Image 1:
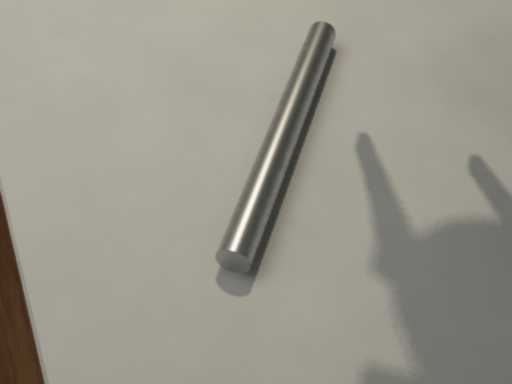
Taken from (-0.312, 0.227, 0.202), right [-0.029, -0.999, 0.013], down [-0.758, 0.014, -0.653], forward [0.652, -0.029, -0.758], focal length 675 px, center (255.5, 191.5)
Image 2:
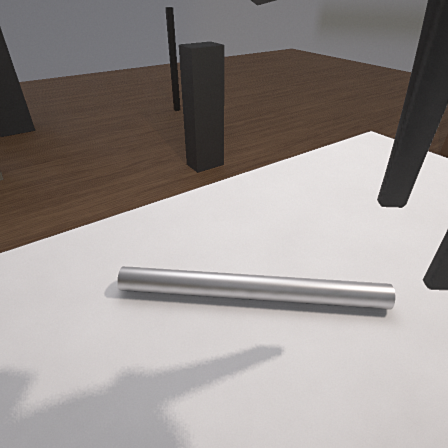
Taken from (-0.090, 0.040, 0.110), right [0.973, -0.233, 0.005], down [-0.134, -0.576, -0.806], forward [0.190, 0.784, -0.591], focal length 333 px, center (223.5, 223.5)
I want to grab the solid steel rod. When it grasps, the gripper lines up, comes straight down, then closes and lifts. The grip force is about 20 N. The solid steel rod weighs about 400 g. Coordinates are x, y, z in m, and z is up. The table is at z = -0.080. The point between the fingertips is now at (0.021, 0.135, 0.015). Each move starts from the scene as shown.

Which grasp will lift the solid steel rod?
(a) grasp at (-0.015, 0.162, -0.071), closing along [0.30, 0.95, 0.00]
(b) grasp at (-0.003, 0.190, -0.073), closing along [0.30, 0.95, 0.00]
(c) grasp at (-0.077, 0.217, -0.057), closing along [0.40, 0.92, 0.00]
(b)

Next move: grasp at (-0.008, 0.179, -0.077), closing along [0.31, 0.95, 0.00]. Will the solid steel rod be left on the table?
No

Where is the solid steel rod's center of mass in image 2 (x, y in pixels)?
(252, 287)

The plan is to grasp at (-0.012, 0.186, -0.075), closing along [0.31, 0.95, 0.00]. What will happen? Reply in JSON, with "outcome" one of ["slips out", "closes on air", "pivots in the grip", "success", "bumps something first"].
{"outcome": "success"}

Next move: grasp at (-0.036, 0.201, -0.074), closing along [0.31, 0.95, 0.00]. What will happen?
It's held firmly, and lifts cleanly.

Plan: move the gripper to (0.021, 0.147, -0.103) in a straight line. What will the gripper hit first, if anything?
The solid steel rod
